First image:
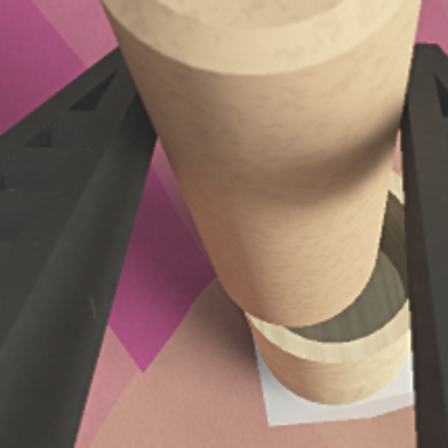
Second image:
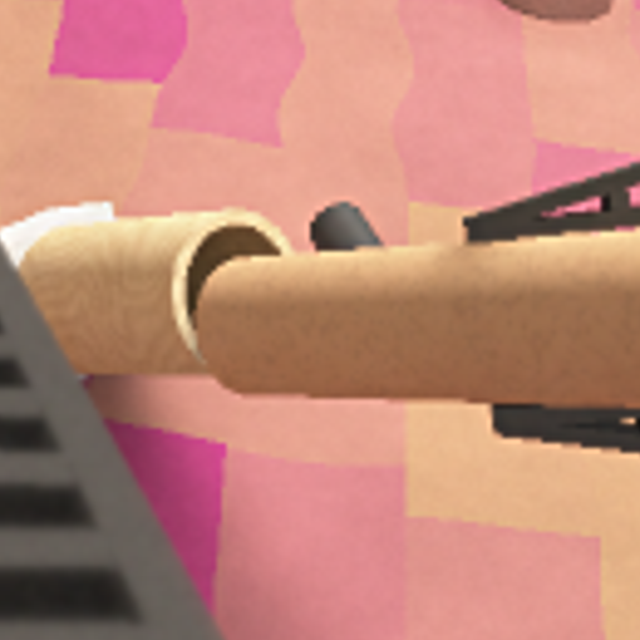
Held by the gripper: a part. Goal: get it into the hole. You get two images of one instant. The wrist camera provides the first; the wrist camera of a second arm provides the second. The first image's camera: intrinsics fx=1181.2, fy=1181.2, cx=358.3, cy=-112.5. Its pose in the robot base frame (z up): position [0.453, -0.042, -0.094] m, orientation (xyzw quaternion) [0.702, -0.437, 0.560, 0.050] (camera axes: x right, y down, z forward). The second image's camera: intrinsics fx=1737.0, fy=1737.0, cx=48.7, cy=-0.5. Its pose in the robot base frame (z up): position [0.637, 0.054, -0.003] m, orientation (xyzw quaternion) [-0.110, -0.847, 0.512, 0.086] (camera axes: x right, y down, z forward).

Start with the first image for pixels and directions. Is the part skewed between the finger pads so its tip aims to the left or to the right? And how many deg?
0 degrees

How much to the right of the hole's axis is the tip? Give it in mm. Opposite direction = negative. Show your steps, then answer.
Tip at (295, 242), hole at (334, 253)
Gap along the axis ≈ 0.6 mm
Pushed straight in, it lands at (295, 243)
Its miss has a component of 38.9 px to the left
Scale that way ≈ 7.48 px/mm
Offset = 38.9 / 7.48 = 5.2 mm
So: -5.2

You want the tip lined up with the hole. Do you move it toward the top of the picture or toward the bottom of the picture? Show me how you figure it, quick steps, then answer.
Tip at (295, 242), hole at (334, 253)
Gap along the axis ≈ 0.6 mm
Pushed straight in, it lands at (295, 243)
Its miss has a component of 9.8 px toward the top of the picture
Scale that way ≈ 7.64 px/mm
Offset = 9.8 / 7.64 = 1.3 mm
So: Down

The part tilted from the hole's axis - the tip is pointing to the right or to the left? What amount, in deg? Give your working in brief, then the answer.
Tip at (295, 242)
50 mm back along its center line: (282, 129)
If it were straight, that would be at (278, 123)
The difference has a component of 4.2 px to the right
At about 10.37 px/mm, that's 4.2 / 10.37 = 0.4 mm
Its tail end leans asin(0.4 / 50) = 0° that way
So: 0 degrees

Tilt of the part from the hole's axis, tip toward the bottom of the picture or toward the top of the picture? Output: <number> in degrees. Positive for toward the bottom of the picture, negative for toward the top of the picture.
-1

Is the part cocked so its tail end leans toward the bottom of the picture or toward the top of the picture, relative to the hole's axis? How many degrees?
1 degree down
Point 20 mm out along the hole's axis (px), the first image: (333, 215)
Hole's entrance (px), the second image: (239, 293)
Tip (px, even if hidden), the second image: (240, 326)
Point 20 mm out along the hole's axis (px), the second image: (321, 290)
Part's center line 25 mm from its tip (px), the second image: (345, 324)
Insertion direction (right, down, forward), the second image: [-0.54, 0.16, 0.83]
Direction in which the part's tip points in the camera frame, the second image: [-0.55, 0.17, 0.82]
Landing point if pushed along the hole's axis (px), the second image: (238, 326)
